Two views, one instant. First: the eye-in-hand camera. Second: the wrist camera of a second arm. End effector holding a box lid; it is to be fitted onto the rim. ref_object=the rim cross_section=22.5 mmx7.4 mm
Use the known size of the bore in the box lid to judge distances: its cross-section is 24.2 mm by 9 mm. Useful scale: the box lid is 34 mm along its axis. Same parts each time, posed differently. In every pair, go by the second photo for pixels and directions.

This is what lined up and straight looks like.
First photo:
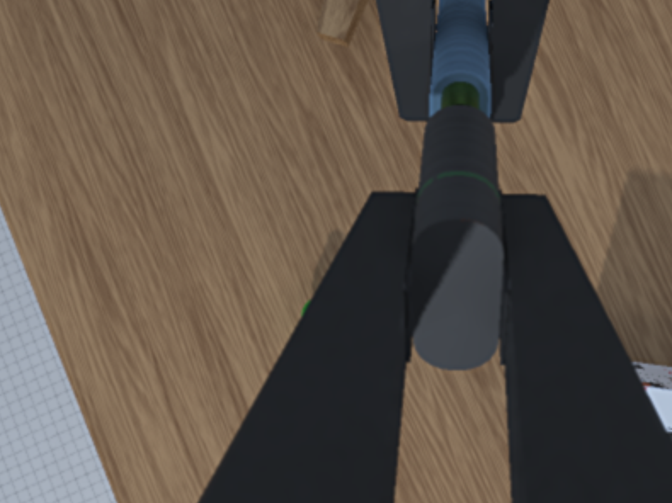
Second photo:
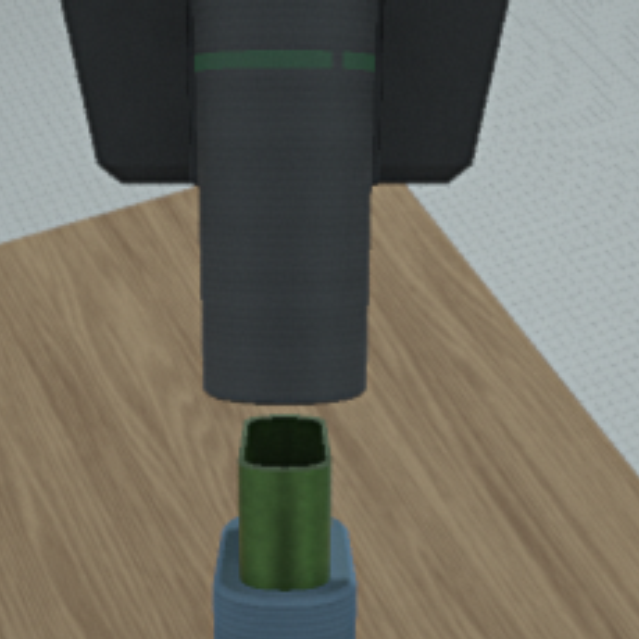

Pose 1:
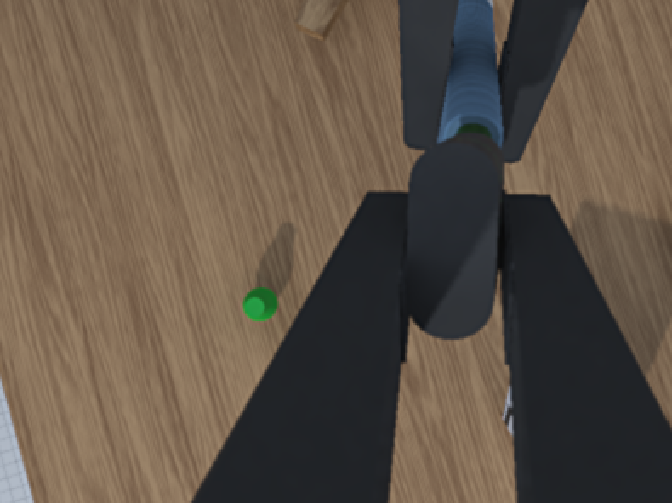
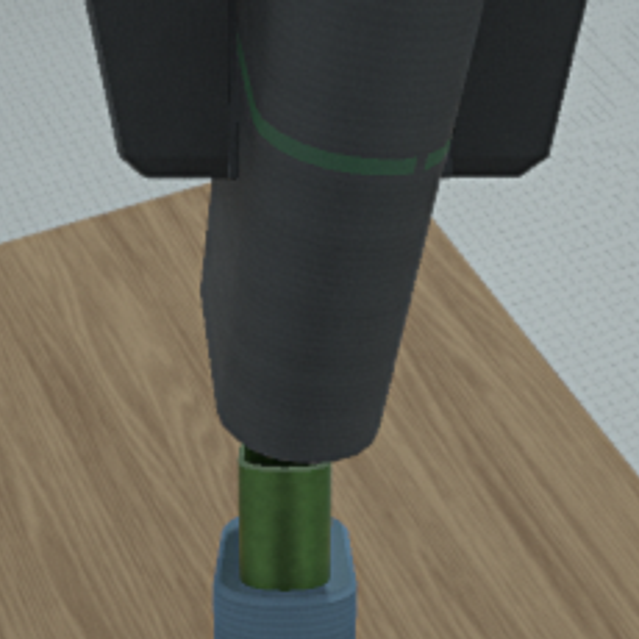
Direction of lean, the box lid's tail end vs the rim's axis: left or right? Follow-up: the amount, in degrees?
right, 8 deg

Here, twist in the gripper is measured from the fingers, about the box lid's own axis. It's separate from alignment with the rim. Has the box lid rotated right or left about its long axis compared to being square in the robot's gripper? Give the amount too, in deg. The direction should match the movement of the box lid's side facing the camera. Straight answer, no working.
left, 1 deg

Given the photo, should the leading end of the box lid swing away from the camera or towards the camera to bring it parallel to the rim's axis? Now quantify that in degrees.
towards, 25 deg

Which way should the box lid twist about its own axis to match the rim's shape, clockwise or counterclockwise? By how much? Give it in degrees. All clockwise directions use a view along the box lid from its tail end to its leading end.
clockwise, 9 deg

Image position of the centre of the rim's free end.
[284, 440]
